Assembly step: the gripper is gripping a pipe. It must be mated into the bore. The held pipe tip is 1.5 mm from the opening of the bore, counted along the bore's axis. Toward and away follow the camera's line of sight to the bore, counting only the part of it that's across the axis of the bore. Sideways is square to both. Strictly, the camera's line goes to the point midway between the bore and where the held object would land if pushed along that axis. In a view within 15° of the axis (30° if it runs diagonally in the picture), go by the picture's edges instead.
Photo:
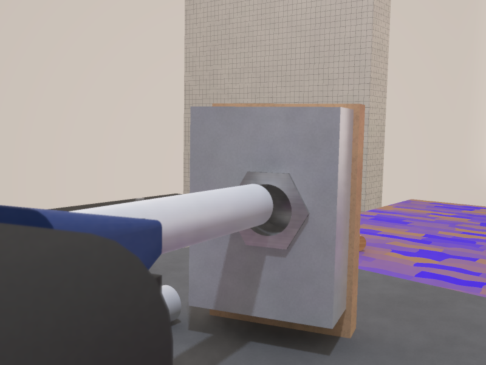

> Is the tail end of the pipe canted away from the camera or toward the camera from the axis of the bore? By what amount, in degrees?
Away, 7 degrees
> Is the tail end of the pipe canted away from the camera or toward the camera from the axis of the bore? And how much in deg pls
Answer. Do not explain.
Away, 7 degrees
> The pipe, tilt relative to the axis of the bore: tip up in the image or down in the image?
Down
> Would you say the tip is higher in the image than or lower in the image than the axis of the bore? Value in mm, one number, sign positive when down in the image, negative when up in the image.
-5
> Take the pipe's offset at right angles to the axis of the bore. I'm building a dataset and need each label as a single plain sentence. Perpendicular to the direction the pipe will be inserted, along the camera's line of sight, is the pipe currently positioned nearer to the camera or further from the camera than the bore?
It is positioned further from the camera.
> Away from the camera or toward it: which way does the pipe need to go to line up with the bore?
toward
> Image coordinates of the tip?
(254, 204)
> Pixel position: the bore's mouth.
(266, 210)
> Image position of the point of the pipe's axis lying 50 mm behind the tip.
(195, 217)
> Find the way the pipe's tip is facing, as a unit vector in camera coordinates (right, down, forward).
[0.50, -0.06, 0.86]
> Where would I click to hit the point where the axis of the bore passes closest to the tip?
(265, 210)
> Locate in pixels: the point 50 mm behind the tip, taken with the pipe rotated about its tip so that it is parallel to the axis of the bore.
(209, 220)
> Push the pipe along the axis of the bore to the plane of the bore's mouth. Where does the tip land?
(255, 204)
